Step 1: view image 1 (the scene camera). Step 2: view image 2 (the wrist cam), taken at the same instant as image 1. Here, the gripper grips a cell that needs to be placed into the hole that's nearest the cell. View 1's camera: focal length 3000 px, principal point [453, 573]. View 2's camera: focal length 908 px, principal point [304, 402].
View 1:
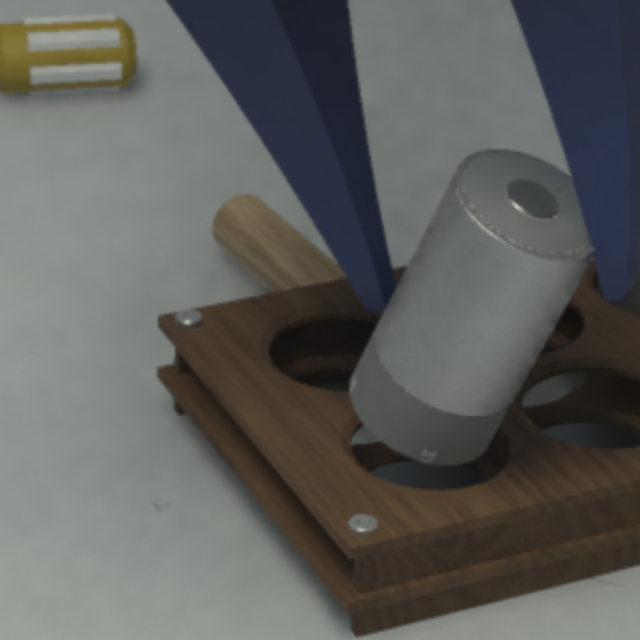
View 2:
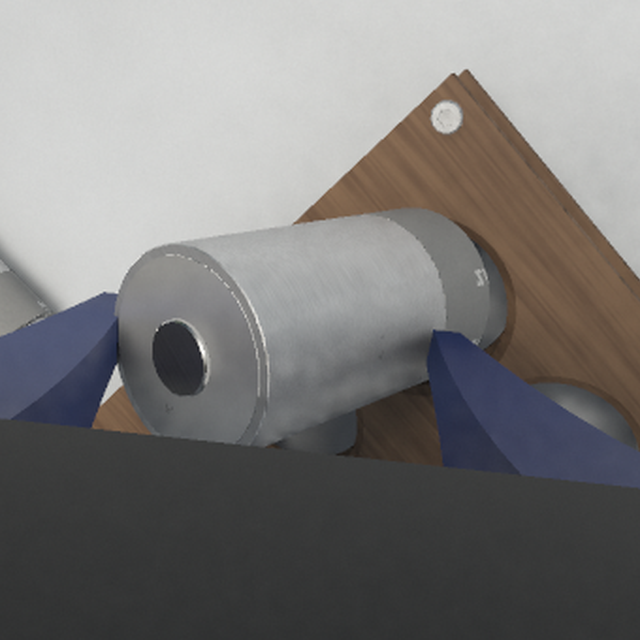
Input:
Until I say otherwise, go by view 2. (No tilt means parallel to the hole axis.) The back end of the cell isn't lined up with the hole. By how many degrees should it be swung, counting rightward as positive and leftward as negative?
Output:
+20.6°
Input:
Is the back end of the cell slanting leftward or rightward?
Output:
It slants leftward.
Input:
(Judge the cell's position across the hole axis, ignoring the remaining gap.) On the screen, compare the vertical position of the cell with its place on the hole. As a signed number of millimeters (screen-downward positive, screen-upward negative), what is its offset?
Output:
-6 mm
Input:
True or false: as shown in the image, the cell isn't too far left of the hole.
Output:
True
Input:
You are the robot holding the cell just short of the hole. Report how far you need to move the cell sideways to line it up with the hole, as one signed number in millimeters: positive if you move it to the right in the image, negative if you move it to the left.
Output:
-1 mm
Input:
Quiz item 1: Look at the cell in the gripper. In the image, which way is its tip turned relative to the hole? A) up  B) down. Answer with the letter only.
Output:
B
